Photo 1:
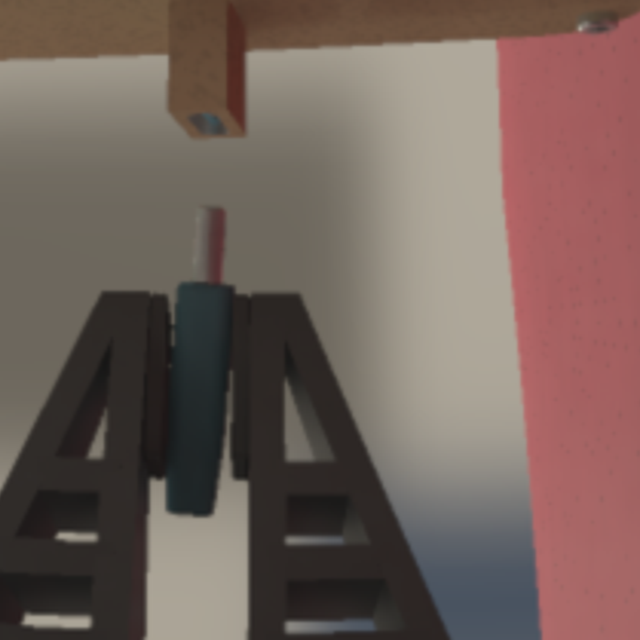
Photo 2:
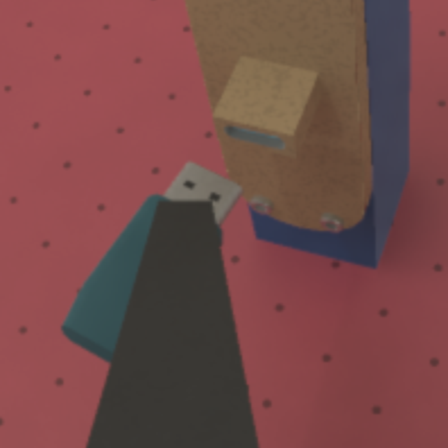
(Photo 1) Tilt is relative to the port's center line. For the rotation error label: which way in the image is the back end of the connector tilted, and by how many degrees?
Left, 4°

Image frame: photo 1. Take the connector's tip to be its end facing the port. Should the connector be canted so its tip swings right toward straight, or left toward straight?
Left

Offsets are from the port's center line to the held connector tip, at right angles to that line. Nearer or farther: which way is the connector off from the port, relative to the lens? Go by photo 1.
Farther

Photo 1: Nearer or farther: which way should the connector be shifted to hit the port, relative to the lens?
Nearer

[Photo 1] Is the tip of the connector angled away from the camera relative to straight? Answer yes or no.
no

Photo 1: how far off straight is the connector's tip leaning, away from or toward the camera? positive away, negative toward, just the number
-8°
